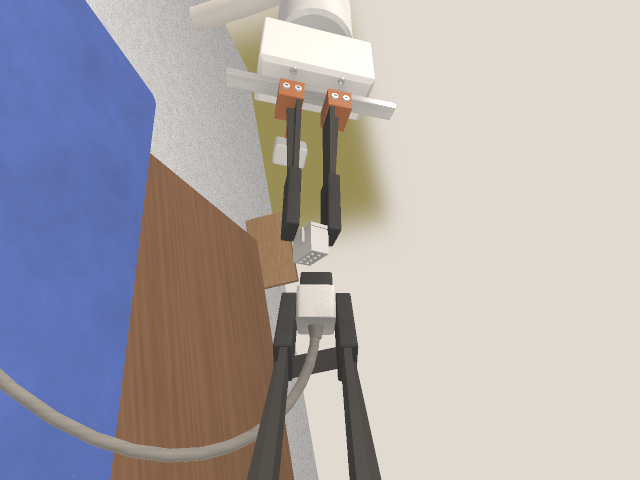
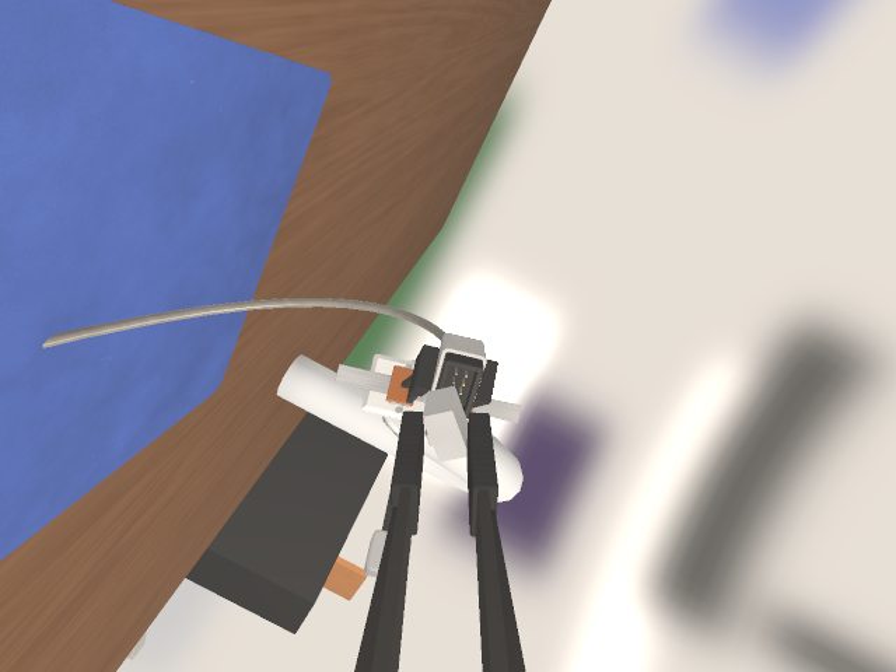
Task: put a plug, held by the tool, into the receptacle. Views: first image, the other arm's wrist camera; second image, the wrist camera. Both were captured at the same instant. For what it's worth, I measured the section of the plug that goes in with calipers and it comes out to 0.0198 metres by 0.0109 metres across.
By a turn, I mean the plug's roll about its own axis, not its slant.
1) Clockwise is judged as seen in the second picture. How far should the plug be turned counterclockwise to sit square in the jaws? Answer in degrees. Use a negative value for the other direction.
-18
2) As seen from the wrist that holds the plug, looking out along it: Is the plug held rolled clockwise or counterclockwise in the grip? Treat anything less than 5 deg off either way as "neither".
counterclockwise
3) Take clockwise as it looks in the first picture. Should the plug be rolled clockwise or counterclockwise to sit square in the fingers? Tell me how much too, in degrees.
counterclockwise, 18 deg
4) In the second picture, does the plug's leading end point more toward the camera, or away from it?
away
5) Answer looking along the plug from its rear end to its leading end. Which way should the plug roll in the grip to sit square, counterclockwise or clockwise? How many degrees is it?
clockwise, 18 deg
